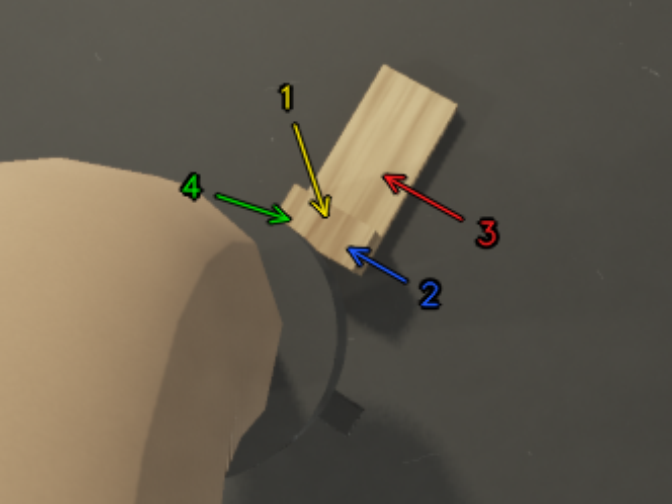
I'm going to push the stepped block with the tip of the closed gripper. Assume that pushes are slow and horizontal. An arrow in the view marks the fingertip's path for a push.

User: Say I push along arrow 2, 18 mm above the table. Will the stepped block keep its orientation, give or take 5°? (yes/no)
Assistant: no
